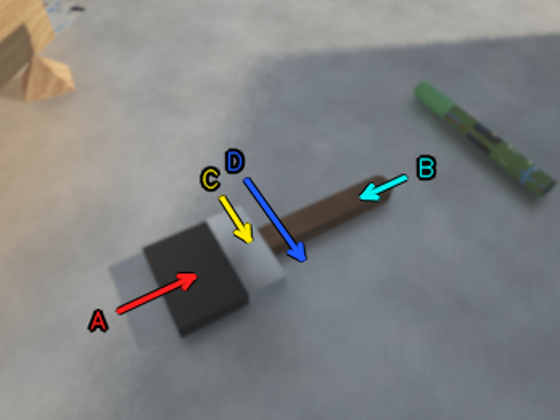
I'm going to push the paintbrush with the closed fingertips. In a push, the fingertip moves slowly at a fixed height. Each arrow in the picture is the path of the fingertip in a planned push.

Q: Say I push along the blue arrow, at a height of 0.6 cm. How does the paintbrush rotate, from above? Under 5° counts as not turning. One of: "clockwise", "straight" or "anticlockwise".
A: clockwise
